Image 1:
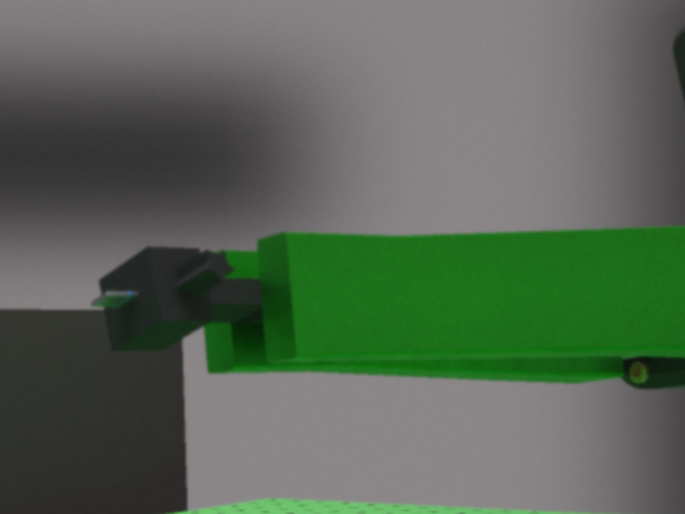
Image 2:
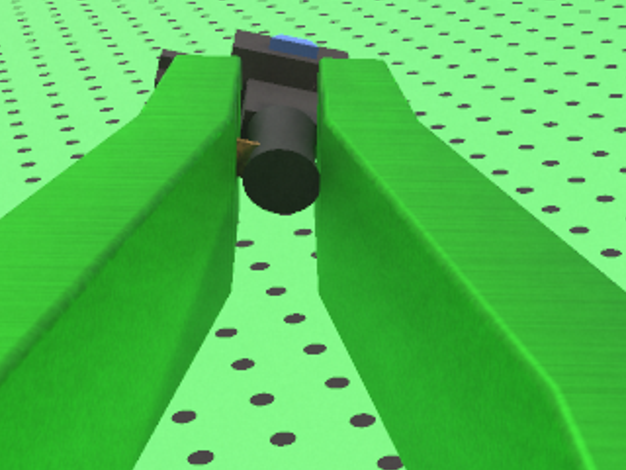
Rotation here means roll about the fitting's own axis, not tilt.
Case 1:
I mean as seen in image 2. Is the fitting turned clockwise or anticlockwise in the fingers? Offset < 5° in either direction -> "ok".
clockwise
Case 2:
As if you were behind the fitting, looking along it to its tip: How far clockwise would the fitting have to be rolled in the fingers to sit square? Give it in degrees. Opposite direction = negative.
-11
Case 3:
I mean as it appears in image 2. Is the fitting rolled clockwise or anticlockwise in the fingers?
clockwise
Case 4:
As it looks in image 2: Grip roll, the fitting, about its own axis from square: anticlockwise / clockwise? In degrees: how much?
11° clockwise
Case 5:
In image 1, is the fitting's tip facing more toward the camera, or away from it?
toward
